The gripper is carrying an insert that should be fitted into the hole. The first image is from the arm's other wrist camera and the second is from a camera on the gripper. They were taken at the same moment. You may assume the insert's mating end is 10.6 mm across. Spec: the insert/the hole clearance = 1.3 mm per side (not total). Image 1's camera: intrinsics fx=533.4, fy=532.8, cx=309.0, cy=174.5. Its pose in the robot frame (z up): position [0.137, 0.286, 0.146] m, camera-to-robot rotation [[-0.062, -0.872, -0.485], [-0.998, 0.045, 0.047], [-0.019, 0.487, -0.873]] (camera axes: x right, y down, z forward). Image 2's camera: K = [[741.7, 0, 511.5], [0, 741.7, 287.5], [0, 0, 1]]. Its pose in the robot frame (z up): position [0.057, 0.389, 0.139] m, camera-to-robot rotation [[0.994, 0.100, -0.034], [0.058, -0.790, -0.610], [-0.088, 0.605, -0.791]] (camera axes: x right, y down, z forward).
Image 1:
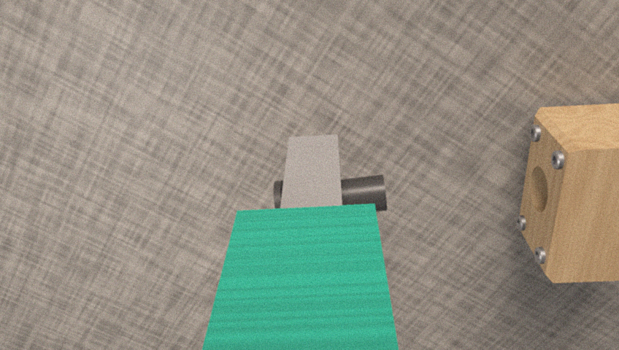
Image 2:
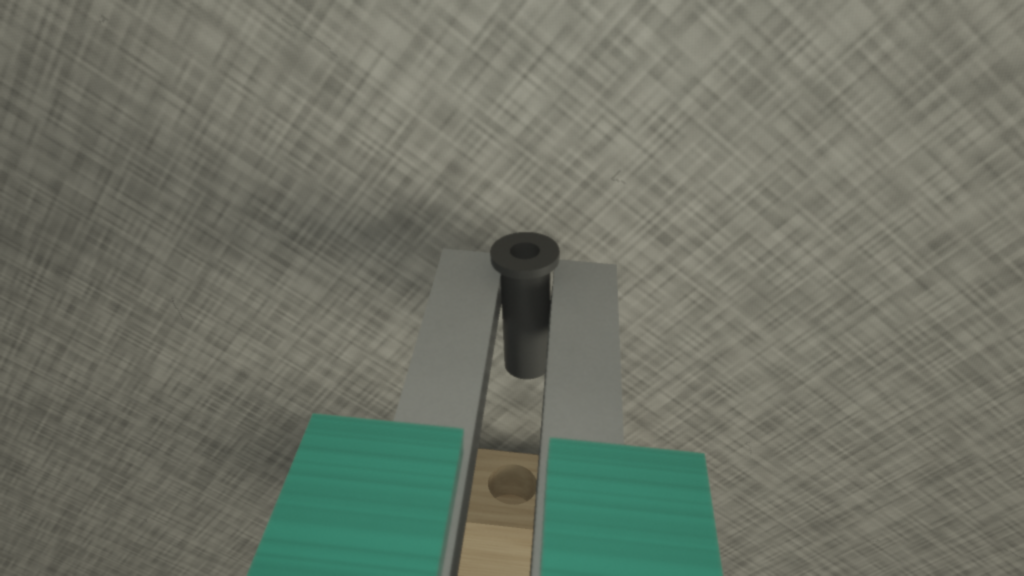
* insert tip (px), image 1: (384, 192)
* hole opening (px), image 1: (538, 189)
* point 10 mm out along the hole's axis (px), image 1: (502, 190)
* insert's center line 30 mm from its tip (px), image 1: (282, 204)
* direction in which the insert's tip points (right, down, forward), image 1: [0.99, -0.12, -0.09]
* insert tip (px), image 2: (527, 363)
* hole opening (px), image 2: (512, 483)
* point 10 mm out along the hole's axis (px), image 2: (514, 459)
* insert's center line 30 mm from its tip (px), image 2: (525, 255)
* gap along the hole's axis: 43.5 mm
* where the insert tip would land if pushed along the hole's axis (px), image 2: (515, 482)
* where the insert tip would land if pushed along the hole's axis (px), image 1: (538, 185)
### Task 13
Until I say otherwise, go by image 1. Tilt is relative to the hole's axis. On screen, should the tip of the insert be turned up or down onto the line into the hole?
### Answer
down
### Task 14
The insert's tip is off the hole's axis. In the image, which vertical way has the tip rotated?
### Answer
Up
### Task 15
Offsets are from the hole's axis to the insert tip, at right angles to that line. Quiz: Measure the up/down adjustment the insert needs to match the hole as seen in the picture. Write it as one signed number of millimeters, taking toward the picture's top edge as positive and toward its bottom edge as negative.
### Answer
-0.9 mm
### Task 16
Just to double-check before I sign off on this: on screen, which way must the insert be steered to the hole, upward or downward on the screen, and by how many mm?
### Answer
Downward, 0.9 mm
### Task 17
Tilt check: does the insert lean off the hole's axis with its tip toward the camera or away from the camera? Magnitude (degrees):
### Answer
toward, 3 degrees
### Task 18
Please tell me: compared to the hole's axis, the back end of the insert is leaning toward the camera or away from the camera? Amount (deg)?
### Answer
away, 3 degrees
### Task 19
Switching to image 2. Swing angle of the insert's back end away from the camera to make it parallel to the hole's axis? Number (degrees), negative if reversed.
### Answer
0
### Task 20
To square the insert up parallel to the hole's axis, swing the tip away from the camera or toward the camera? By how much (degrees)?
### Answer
0 degrees
